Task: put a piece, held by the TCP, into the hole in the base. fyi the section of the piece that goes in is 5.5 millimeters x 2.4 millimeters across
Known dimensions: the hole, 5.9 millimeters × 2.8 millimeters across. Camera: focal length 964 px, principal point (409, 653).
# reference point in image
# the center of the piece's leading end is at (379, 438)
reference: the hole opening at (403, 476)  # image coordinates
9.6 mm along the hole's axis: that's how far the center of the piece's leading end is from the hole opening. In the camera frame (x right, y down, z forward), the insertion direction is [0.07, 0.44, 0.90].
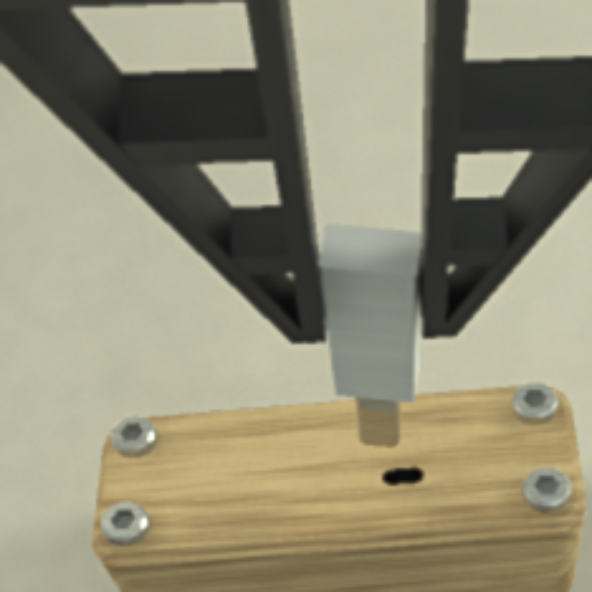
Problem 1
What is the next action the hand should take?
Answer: Swing the piece's upper end 3° left and 10° away from the camera, pivoting on its tip. Roll it 9° counterclockwise, as seen from its upper end. Move the piece 2.4 mm right and 0.6 mm away from the camera. Then guide it straight in.

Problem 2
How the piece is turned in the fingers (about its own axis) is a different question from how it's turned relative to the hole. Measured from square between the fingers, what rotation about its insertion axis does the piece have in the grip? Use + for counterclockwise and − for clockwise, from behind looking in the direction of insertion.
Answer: -9°

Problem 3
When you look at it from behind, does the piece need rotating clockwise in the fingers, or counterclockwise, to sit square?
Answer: counterclockwise
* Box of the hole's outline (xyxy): [382, 467, 424, 485]
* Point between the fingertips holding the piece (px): (373, 321)
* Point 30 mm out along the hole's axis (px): (382, 313)
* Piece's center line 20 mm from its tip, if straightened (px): (362, 323)
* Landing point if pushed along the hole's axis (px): (386, 482)
